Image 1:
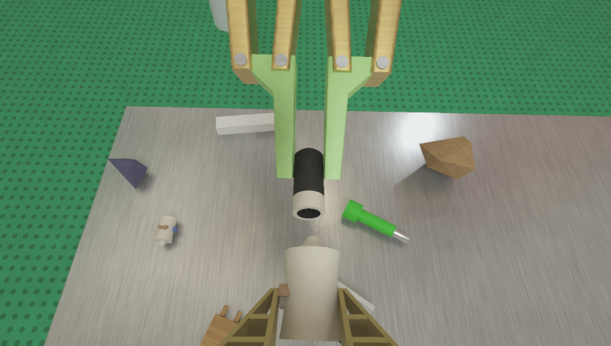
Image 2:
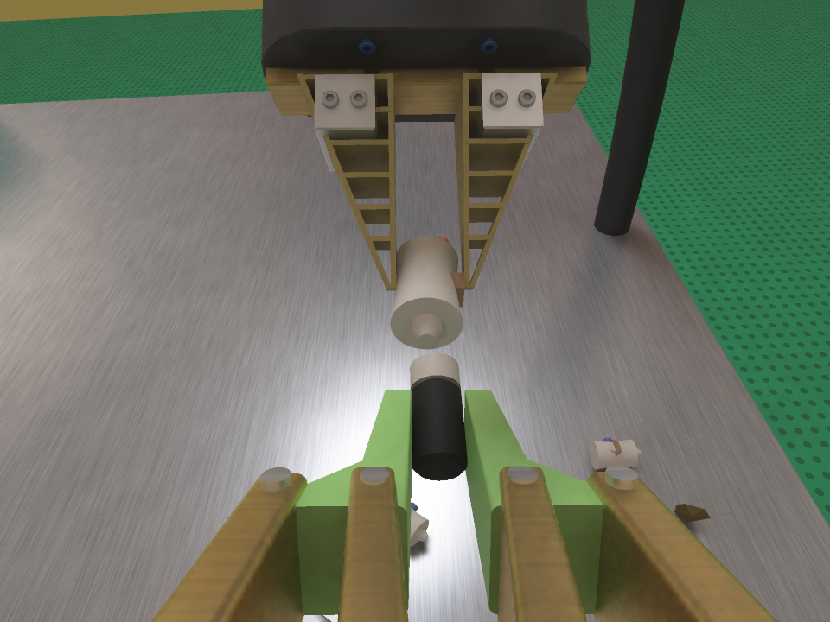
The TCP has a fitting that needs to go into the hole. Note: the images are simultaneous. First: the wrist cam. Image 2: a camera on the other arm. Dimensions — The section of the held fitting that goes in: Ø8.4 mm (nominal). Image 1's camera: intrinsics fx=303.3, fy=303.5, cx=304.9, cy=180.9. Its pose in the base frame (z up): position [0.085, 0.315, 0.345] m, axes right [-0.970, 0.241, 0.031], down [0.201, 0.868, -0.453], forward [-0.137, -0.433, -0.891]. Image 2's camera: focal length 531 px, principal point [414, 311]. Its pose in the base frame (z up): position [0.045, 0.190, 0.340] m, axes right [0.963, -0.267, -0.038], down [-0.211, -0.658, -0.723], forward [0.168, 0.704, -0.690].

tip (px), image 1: [312, 237]
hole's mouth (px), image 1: [308, 213]
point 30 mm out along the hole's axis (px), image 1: [308, 294]
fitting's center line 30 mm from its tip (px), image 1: [310, 326]
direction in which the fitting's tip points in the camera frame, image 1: [0.04, -0.89, 0.45]
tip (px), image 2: [426, 339]
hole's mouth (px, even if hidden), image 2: [434, 367]
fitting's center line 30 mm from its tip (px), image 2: [426, 270]
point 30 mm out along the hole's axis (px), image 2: [429, 285]
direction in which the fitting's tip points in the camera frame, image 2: [-0.01, 0.69, -0.73]
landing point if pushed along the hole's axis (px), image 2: [428, 368]
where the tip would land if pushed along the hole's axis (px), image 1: [312, 214]

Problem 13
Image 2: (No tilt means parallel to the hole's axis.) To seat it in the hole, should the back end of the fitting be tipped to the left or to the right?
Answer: left

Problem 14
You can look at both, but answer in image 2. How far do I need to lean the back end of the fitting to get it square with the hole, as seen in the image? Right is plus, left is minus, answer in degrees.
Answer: -2°

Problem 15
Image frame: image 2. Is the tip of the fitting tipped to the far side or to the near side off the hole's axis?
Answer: near side

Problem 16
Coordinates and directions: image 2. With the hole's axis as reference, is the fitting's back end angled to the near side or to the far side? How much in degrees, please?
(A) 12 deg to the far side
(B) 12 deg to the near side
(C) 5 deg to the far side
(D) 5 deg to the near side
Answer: C

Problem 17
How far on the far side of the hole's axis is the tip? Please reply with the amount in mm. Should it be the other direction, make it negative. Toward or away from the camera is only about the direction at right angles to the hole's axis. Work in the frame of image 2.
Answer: 0
